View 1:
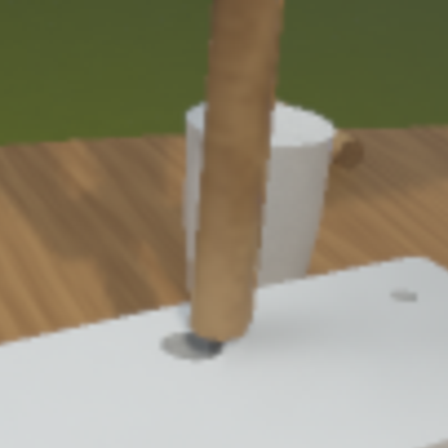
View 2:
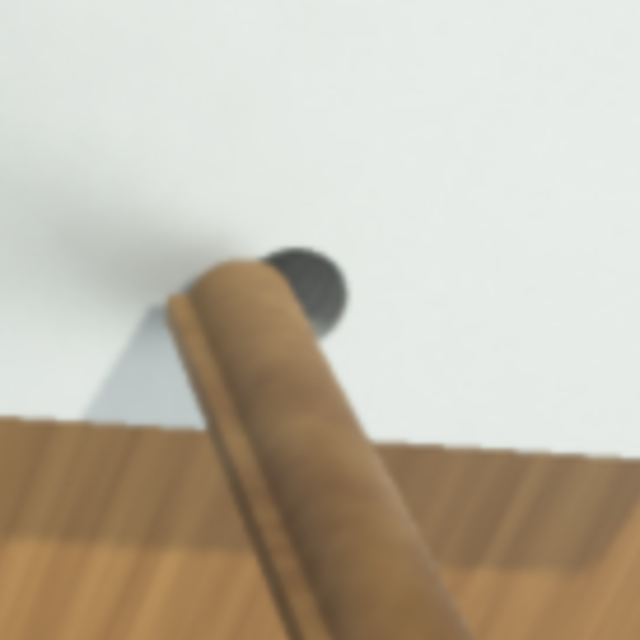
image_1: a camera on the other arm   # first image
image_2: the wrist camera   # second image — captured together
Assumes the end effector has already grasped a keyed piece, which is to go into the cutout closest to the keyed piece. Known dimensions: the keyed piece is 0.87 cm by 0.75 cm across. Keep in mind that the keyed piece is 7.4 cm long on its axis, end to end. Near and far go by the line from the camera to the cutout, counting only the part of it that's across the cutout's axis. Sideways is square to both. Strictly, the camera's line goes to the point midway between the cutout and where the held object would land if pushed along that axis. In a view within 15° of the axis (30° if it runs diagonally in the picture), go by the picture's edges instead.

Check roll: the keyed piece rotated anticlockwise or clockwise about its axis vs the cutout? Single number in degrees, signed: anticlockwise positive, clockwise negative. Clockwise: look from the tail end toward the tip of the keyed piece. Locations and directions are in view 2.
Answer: +3.7

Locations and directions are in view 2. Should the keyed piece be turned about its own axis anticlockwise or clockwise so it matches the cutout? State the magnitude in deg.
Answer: 3.7° clockwise

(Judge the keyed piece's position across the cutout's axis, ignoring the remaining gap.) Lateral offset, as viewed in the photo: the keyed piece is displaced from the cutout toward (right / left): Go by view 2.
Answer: Left

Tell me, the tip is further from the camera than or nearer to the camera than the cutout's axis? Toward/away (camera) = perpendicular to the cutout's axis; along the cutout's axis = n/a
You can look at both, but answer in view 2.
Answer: Nearer

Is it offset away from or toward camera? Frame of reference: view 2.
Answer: Toward

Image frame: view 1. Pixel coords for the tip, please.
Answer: [218, 327]

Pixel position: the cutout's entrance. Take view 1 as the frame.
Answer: [191, 345]

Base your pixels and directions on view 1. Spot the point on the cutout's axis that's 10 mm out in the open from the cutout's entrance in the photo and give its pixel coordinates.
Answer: [197, 272]

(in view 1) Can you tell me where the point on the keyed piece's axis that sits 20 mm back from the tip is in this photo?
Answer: [231, 178]

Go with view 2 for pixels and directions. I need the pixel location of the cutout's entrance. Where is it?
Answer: [290, 301]

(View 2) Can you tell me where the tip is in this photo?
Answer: [238, 308]

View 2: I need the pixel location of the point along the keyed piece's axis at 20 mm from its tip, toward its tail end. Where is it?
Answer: [302, 447]

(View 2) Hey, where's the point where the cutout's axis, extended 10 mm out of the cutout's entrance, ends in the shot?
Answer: [323, 364]

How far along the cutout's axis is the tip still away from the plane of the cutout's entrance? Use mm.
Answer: 2 mm

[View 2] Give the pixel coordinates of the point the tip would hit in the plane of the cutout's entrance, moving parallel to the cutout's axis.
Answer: [233, 298]

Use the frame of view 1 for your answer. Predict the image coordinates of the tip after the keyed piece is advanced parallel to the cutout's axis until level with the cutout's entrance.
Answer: [217, 338]

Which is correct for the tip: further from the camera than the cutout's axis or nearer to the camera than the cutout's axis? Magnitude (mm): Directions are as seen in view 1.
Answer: 2 mm further

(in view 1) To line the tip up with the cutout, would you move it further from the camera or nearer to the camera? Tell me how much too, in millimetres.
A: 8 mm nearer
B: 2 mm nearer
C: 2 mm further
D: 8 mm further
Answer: B
